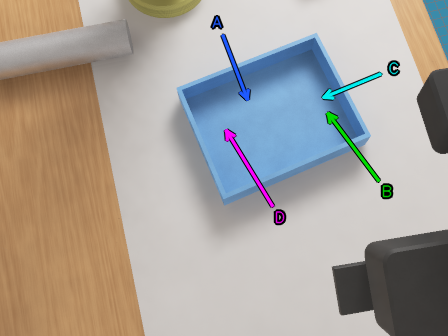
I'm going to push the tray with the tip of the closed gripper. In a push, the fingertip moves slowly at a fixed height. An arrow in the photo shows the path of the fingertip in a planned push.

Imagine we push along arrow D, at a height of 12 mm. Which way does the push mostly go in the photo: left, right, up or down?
up

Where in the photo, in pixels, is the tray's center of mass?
[271, 118]

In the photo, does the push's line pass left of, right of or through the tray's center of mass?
Left of it

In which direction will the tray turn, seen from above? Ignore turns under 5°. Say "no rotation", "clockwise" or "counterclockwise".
clockwise
